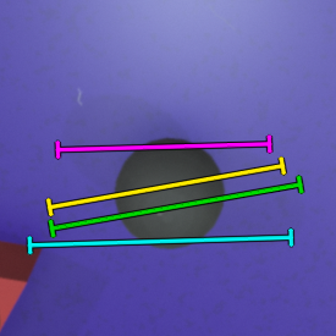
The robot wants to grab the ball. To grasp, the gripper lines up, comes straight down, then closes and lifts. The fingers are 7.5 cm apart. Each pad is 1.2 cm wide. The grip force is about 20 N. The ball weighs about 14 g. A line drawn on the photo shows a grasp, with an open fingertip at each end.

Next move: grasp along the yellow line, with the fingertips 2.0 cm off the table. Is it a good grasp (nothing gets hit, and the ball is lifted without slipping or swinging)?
Yes.
